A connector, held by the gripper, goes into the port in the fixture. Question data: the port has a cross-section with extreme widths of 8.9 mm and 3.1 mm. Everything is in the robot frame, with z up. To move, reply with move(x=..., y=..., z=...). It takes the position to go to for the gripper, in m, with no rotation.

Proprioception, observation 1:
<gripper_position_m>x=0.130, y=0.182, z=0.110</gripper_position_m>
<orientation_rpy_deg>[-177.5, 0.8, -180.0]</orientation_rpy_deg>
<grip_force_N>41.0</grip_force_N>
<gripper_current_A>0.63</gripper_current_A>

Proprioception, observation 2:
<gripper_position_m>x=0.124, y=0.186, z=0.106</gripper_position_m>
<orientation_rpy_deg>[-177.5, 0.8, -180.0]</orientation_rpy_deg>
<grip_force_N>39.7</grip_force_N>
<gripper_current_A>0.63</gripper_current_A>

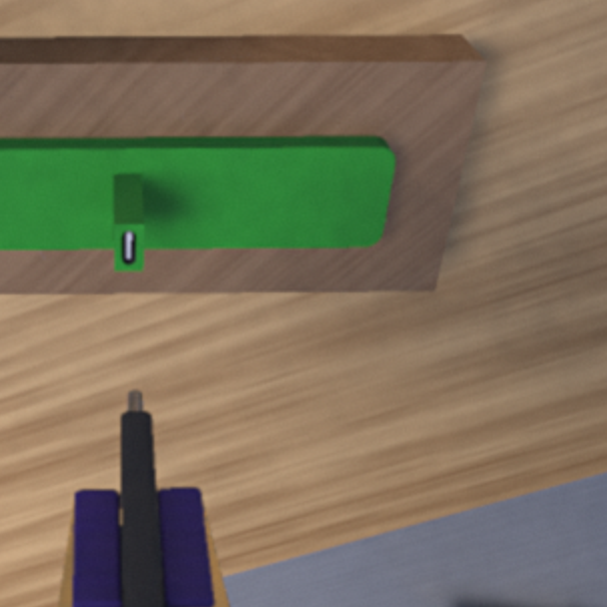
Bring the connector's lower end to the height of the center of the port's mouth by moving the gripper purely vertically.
move(x=0.124, y=0.186, z=0.062)
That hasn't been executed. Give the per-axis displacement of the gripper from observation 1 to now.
x=-0.006, y=0.004, z=-0.004
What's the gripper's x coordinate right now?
0.124 m
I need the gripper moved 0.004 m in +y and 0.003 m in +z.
move(x=0.124, y=0.190, z=0.109)
